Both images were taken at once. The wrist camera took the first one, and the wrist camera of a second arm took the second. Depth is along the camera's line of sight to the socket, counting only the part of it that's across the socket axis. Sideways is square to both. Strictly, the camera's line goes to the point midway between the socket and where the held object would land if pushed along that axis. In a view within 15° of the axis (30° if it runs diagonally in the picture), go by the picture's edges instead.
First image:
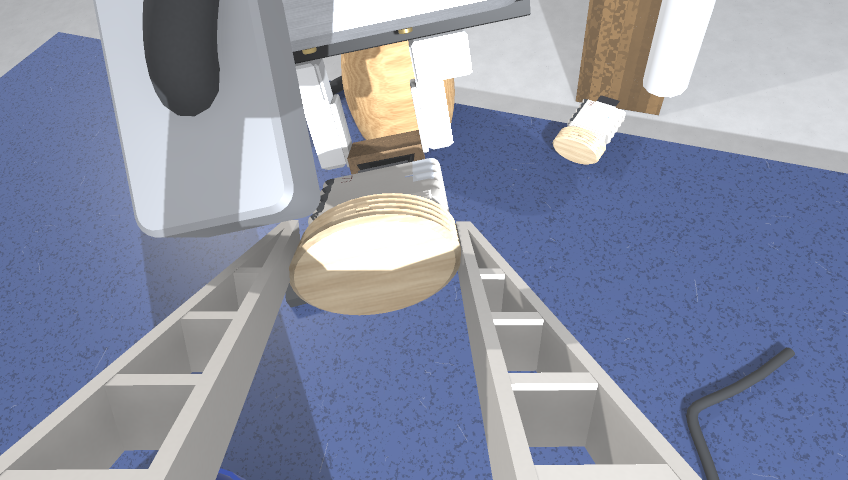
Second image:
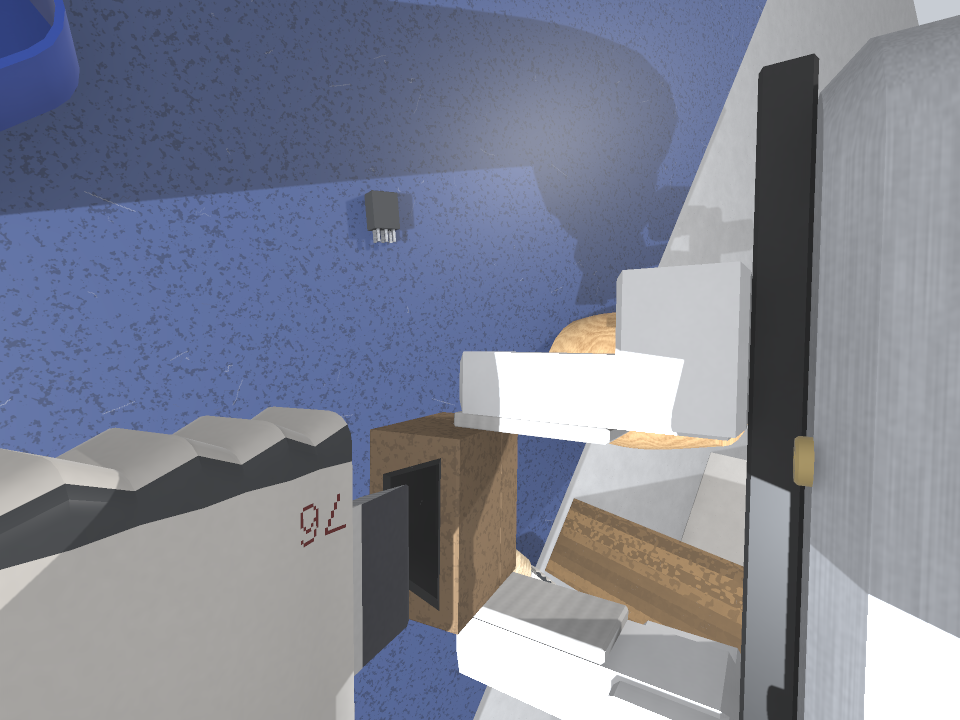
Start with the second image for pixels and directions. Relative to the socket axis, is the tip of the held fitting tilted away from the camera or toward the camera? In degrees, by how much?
0 deg
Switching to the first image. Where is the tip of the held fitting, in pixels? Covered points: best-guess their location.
(385, 174)
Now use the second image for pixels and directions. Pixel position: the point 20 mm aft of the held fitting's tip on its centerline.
(260, 626)
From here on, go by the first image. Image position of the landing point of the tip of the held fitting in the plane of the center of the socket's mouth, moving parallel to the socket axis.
(386, 167)
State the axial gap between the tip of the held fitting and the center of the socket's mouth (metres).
0.008
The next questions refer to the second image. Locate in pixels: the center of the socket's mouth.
(410, 528)
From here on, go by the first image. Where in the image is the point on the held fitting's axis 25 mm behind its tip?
(382, 198)
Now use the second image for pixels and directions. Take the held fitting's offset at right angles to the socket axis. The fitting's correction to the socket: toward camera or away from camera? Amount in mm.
Away from camera, 2 mm.
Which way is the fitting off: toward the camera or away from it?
Toward the camera, 2 mm.
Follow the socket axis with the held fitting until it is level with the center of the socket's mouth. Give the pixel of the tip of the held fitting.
(420, 527)
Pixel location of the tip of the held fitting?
(386, 548)
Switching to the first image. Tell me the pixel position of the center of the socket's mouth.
(388, 171)
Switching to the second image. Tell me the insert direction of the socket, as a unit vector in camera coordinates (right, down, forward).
[0.44, -0.02, 0.90]
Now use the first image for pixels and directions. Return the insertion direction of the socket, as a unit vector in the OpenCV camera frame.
[-0.03, -0.43, 0.90]
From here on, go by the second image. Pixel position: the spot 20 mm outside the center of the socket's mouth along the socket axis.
(311, 588)
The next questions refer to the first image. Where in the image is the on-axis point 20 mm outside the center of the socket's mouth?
(386, 189)
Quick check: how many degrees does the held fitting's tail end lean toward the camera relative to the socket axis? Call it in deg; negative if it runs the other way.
0
